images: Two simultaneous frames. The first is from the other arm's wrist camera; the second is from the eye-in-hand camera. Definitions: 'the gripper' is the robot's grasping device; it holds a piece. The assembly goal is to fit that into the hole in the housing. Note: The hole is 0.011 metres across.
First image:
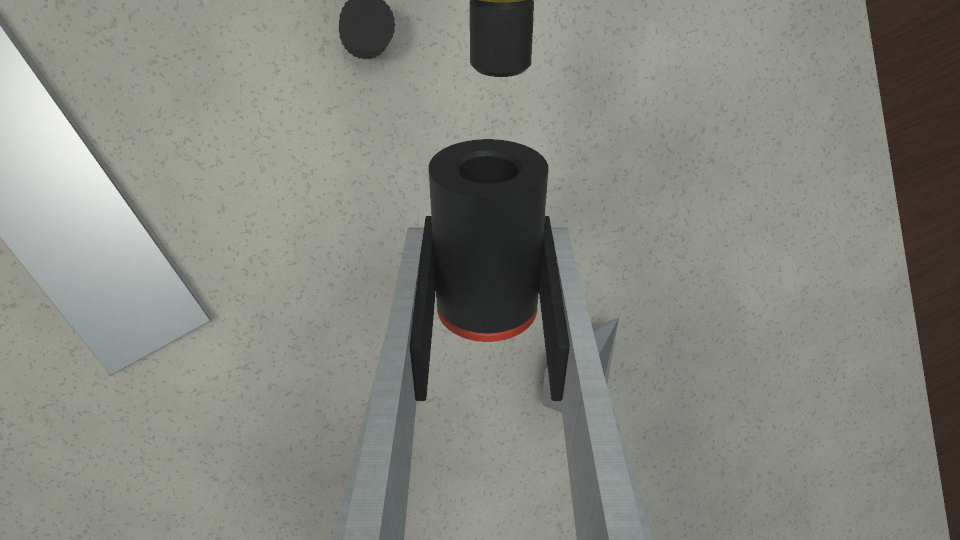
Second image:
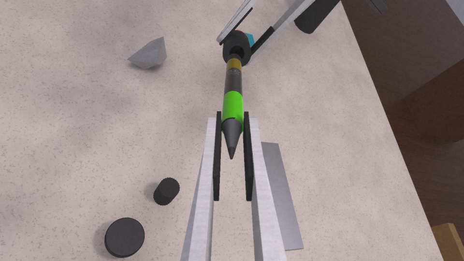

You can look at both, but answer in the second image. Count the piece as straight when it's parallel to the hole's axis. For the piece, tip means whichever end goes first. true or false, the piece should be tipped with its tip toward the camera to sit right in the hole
false
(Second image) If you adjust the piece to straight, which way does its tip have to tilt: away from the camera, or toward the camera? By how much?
Away from the camera, 2 degrees
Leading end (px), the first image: [500, 68]
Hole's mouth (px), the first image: [488, 166]
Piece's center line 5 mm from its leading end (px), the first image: [501, 38]
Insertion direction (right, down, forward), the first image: [0.00, 0.78, 0.62]
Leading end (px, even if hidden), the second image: [234, 60]
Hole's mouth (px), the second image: [236, 53]
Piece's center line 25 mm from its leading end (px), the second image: [233, 72]
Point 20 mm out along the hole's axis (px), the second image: [237, 61]
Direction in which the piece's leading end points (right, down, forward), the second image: [0.02, -0.52, 0.85]
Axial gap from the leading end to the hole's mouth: 18 mm
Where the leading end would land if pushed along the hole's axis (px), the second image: [233, 53]
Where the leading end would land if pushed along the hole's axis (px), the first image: [498, 162]
